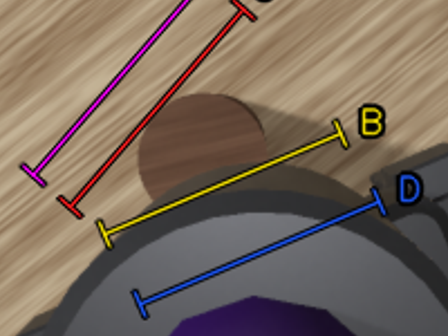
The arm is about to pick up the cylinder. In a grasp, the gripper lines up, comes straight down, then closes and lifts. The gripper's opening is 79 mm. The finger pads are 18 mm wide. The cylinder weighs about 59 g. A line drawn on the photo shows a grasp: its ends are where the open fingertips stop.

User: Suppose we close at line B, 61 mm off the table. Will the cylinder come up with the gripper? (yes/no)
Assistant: yes
